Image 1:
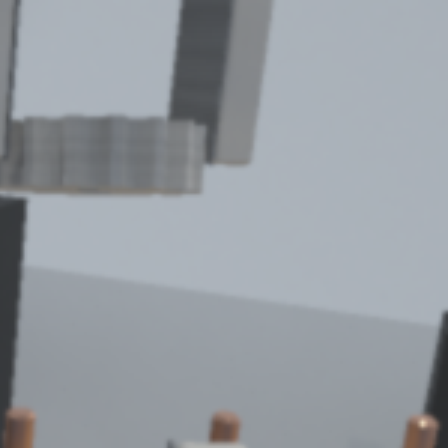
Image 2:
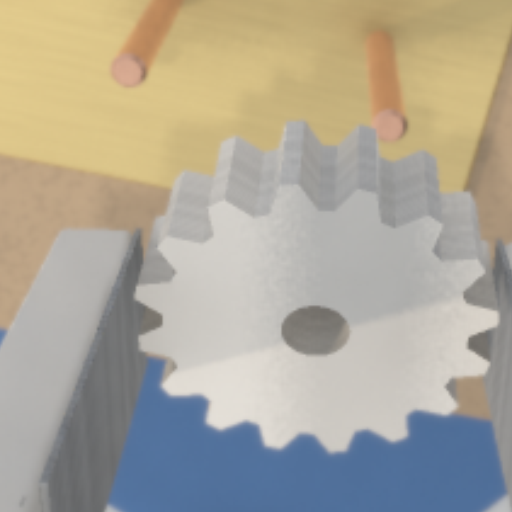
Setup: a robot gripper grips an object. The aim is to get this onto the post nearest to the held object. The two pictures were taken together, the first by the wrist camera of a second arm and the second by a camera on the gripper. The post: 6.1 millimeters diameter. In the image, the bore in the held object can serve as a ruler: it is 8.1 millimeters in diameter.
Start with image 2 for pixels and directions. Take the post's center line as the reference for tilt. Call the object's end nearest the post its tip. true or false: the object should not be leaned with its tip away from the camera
false

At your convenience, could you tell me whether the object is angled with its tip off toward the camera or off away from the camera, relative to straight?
Toward

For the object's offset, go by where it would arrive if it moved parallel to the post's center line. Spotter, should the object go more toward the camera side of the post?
No

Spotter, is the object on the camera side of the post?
Yes

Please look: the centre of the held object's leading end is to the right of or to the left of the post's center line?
left

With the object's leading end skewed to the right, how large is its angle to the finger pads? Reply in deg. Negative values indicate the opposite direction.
1
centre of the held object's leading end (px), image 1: (92, 191)
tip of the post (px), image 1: (21, 410)
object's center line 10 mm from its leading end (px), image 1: (94, 140)
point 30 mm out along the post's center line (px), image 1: (32, 271)
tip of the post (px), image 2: (389, 127)
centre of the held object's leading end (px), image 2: (319, 261)
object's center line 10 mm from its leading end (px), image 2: (316, 316)
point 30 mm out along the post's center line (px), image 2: (399, 208)
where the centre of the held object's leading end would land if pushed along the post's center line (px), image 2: (324, 121)
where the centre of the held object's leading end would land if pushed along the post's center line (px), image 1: (71, 409)
